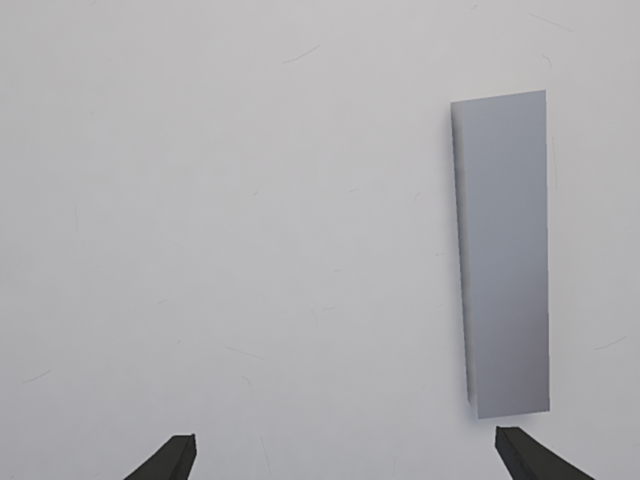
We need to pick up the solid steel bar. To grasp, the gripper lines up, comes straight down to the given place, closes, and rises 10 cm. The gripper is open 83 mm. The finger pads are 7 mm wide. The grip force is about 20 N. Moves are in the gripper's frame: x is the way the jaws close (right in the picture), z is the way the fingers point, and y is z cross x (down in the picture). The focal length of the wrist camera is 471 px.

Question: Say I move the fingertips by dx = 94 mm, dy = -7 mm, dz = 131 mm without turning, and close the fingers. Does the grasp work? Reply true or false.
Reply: true

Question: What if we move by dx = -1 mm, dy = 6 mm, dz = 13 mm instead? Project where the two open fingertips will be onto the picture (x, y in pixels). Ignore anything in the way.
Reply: (206, 430) and (475, 424)
